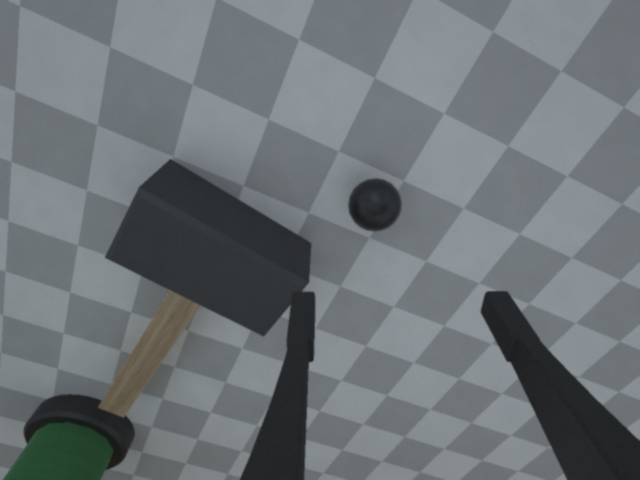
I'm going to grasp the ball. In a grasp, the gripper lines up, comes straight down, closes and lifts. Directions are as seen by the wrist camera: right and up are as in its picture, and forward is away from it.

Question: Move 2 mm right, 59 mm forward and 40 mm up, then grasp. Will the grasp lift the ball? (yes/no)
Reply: no

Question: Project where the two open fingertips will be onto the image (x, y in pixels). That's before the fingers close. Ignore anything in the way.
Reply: (320, 213) and (441, 212)

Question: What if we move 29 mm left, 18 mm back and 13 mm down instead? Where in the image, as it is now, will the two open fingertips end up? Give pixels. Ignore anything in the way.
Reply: (234, 346) and (422, 346)

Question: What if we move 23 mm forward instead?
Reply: (316, 294) and (460, 293)

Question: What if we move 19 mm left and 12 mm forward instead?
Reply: (272, 297) and (427, 297)

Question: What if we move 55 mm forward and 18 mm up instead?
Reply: (316, 253) and (439, 253)

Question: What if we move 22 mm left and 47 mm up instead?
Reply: (261, 185) and (427, 184)

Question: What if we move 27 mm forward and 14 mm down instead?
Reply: (316, 322) and (457, 322)
